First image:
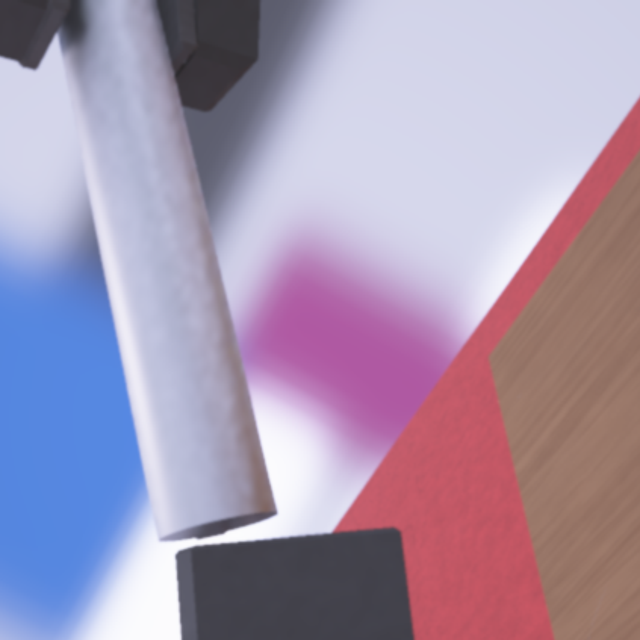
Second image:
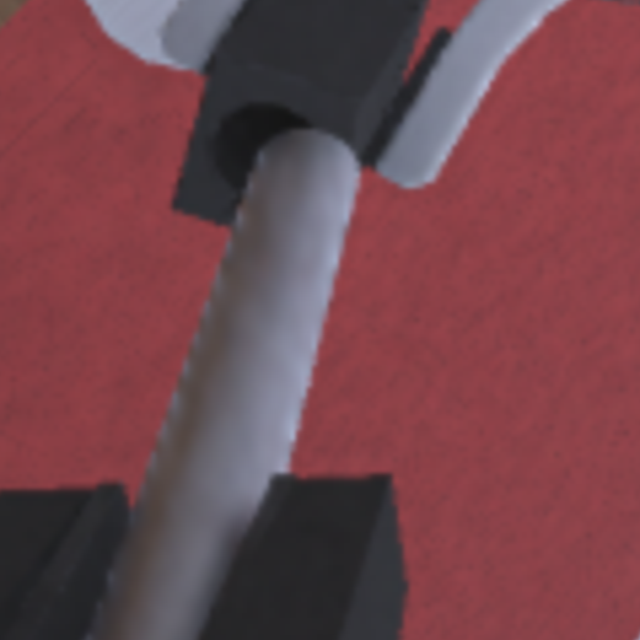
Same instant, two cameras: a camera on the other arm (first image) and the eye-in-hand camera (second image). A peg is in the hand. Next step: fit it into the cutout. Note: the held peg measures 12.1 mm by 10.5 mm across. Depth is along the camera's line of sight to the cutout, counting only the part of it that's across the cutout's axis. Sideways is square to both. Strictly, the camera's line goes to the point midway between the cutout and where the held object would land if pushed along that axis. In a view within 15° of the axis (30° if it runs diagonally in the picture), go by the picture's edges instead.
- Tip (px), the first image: (219, 527)
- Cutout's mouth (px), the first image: (273, 539)
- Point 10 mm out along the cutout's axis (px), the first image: (262, 425)
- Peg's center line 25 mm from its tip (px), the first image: (161, 263)
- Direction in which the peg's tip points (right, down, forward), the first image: [0.23, 0.94, -0.24]
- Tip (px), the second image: (307, 172)
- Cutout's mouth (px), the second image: (265, 156)
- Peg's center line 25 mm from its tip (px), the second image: (260, 329)
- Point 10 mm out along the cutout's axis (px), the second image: (235, 201)
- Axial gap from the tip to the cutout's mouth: 1 mm
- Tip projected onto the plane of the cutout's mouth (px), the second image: (311, 166)
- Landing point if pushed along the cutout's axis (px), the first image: (220, 544)
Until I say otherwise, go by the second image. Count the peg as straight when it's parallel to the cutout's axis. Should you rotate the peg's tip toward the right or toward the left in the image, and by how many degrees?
Toward the right, 8°
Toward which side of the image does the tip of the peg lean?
Left
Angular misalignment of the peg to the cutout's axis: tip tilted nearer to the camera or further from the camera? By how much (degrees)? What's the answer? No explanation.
4° nearer
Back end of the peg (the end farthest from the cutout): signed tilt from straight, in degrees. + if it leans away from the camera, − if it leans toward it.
4°
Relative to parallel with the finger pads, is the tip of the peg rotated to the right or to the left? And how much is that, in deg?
4° left
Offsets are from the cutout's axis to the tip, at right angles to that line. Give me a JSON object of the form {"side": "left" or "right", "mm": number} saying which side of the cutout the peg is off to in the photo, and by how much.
{"side": "right", "mm": 4}
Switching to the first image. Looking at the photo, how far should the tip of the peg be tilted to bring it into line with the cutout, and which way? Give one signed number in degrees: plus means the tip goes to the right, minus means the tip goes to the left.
-8°
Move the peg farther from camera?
Yes
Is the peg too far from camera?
No
